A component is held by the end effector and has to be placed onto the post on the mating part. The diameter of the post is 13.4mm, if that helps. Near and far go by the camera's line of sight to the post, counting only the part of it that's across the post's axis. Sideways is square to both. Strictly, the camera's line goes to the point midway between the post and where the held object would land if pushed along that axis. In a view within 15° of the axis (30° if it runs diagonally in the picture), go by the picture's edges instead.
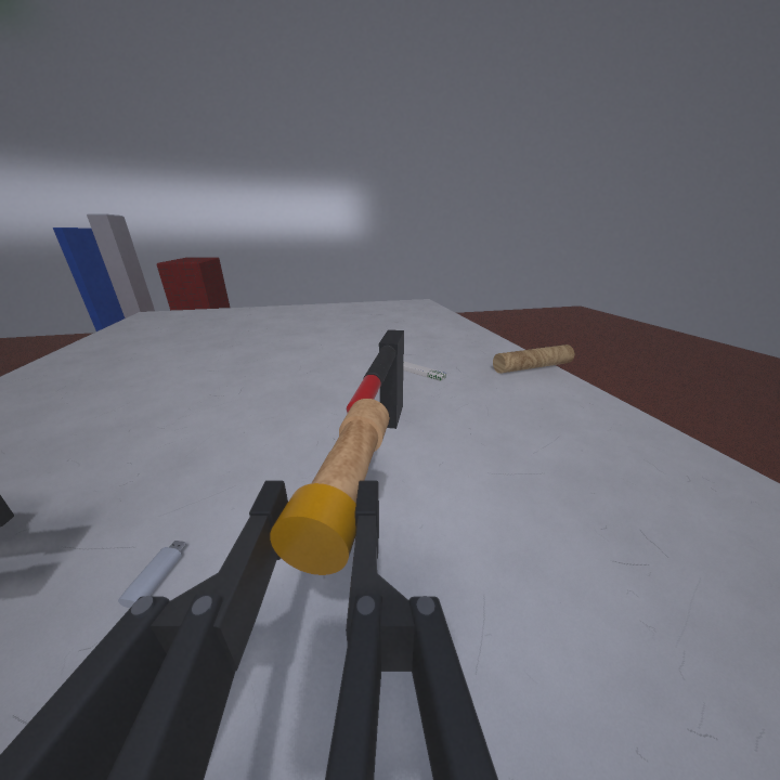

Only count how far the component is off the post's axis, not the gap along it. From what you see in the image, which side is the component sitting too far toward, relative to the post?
The right
